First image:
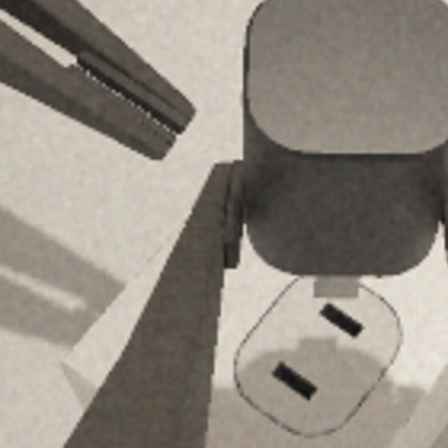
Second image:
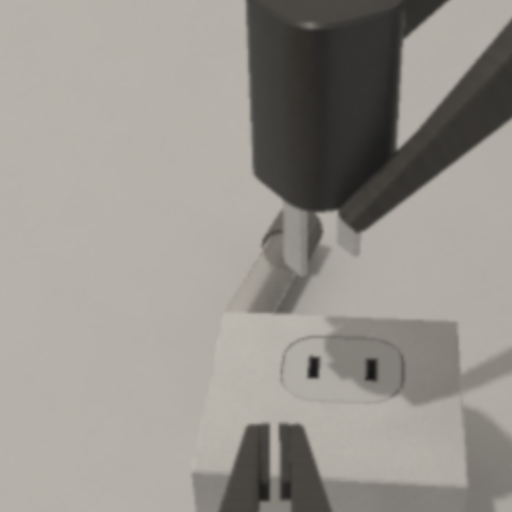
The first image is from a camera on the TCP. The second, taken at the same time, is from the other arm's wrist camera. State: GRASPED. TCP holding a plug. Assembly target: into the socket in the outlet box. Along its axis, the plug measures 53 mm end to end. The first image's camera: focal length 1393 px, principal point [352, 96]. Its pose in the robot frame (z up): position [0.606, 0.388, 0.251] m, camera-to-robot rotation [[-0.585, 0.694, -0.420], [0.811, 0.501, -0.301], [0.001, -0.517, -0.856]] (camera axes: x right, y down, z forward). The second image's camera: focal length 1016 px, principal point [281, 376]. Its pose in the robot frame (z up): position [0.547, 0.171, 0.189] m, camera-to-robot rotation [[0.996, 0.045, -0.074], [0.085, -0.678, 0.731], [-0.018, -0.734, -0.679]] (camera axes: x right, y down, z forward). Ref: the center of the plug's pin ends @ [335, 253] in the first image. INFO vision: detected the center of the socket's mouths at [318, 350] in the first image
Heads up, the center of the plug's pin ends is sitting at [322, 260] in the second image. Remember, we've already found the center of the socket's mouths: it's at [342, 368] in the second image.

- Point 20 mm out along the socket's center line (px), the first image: [315, 301]
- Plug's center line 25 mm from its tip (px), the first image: [344, 176]
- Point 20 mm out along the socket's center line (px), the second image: [344, 297]
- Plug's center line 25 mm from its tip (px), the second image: [323, 146]
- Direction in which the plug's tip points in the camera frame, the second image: [0.02, 0.78, 0.63]
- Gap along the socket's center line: 29.1 mm
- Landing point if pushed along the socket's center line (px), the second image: [321, 366]
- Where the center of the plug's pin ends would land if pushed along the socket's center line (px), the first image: [336, 328]

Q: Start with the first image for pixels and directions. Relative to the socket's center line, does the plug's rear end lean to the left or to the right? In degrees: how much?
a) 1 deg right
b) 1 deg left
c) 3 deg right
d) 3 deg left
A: c

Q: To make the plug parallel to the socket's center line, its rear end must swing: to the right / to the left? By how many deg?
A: 3 deg left

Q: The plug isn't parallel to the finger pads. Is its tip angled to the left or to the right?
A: Left

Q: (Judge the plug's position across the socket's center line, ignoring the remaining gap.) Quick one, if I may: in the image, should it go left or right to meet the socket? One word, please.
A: left

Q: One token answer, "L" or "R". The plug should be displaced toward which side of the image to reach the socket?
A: L

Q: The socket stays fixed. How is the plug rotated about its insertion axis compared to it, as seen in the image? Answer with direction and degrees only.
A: counterclockwise 36 degrees

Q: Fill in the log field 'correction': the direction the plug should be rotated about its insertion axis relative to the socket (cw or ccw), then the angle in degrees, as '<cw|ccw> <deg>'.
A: cw 36

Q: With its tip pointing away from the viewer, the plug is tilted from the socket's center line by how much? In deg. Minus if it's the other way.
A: 2

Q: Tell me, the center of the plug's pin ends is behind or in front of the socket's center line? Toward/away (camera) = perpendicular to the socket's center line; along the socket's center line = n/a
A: Behind

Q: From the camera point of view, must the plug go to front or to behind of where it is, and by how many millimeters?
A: To front, 3.6 mm

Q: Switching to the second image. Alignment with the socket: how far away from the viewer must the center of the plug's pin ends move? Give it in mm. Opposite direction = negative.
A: -0.4

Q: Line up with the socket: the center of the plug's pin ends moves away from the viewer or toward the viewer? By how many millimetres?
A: 0.4 mm toward
